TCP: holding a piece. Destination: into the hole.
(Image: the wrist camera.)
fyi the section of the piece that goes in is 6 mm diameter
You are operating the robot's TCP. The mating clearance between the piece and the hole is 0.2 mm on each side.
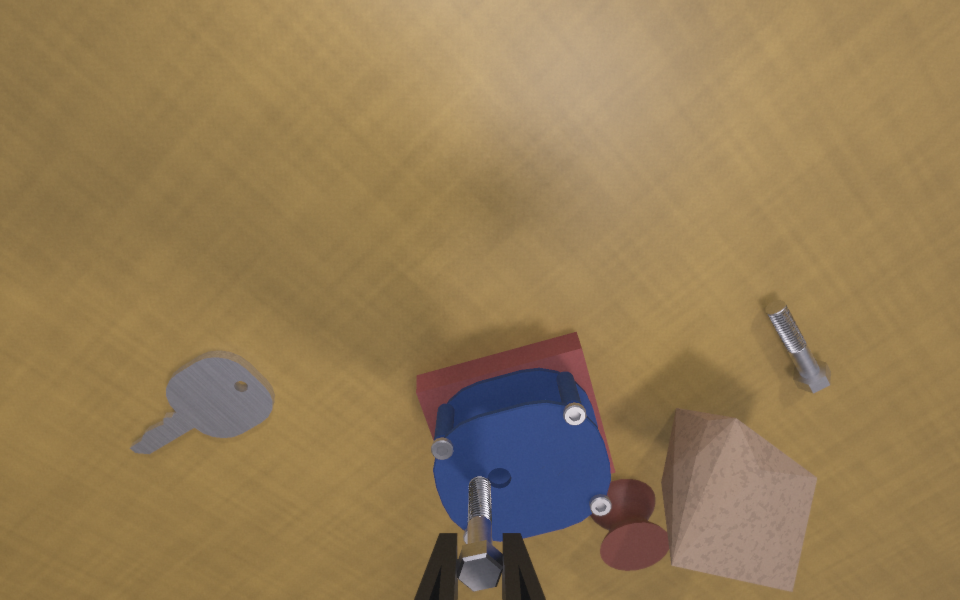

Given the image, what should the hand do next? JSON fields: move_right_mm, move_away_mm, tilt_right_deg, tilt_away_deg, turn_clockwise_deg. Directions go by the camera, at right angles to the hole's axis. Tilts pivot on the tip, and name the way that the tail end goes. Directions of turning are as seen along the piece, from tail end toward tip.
{"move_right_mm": 5.3, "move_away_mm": -0.1, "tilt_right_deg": 0, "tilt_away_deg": 0, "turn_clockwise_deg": 0}
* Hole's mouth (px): (499, 478)
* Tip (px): (479, 485)
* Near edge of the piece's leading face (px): (479, 475)
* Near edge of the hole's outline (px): (499, 467)
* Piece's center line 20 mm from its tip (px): (479, 534)
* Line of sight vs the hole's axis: 34 degrees
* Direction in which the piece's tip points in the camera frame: [0.00, -0.32, 0.95]
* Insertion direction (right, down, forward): [0.00, -0.32, 0.95]
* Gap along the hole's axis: 3.0 mm
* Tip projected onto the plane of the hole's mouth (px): (479, 478)
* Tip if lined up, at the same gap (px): (499, 484)
